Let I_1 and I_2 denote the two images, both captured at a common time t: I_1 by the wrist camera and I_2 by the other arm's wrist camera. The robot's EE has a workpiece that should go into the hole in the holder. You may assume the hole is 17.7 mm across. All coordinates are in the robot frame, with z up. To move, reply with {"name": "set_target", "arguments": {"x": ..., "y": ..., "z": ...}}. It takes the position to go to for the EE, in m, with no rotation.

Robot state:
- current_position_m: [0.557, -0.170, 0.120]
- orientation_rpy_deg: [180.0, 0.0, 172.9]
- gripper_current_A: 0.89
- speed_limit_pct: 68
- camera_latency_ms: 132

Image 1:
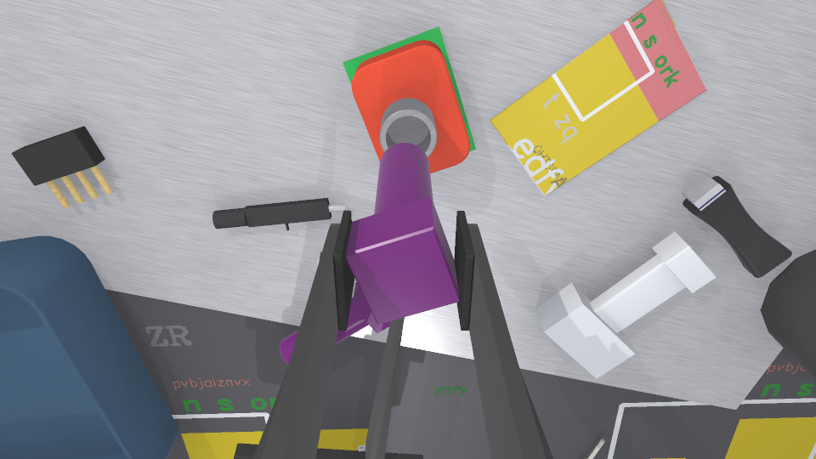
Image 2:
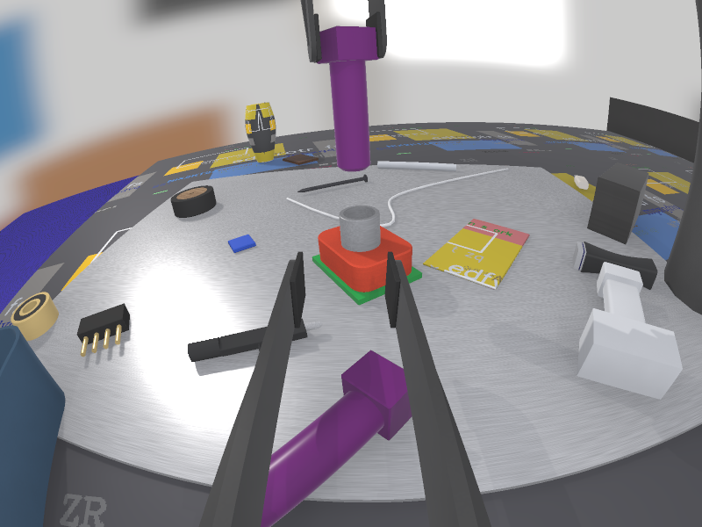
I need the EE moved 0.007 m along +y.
{"name": "set_target", "arguments": {"x": 0.557, "y": -0.163, "z": 0.120}}
